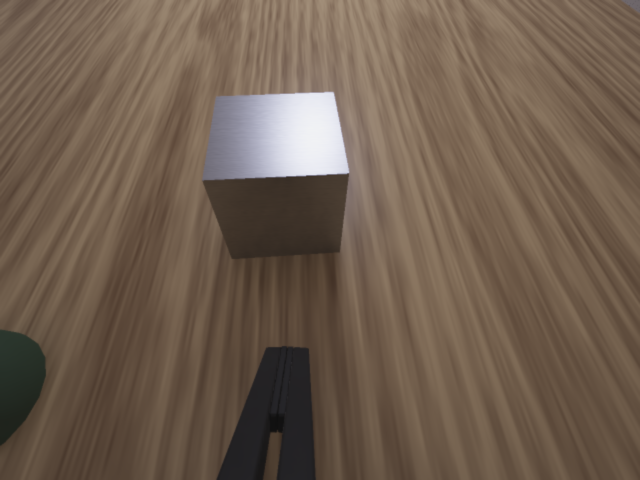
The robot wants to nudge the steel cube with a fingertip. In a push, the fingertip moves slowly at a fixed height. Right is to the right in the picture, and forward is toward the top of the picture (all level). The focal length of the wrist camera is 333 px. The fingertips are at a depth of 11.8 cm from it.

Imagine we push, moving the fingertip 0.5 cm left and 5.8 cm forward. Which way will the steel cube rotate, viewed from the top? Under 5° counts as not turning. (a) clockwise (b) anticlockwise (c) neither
c

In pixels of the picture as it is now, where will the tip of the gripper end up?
(283, 223)

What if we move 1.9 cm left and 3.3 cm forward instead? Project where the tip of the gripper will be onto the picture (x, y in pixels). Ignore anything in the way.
(245, 271)

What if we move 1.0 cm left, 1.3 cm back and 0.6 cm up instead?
(251, 389)

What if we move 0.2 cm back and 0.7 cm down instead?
(288, 363)

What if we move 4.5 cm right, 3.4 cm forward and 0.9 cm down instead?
(395, 281)

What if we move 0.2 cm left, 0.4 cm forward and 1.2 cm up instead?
(279, 330)
